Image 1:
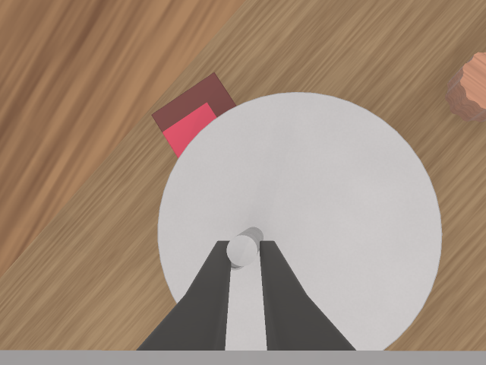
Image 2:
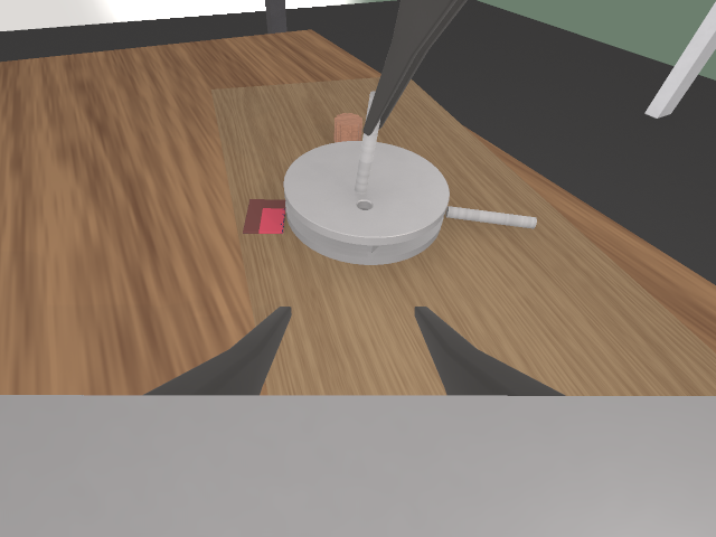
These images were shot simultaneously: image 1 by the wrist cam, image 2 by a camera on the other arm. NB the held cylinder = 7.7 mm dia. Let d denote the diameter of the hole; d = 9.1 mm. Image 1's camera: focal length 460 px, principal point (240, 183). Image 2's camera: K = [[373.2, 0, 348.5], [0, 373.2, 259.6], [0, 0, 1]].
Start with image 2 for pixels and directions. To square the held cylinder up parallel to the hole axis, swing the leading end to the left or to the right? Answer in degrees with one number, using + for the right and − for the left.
4
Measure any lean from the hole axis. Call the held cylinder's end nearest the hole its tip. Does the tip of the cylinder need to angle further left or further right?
Further right
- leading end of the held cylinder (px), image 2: (360, 190)
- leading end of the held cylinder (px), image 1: (253, 237)
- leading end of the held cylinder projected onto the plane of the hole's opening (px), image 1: (254, 237)
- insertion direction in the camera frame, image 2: [-0.05, 0.69, 0.72]
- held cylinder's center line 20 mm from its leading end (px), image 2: (365, 161)
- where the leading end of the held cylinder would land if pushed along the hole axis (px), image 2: (360, 194)
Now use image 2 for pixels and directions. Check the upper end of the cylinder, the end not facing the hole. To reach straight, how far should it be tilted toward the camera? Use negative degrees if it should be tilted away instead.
2°
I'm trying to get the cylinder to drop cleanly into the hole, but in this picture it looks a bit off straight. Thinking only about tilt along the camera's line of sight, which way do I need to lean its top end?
Toward the camera
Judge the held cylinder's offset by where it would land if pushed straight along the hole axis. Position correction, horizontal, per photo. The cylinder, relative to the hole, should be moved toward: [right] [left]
Right
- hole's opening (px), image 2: (364, 204)
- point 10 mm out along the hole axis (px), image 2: (366, 191)
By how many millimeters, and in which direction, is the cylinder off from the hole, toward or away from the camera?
9.9 mm away from the camera
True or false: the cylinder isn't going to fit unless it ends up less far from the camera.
True
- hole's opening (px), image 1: (234, 256)
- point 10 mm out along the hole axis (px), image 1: (230, 257)
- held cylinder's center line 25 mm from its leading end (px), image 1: (249, 241)
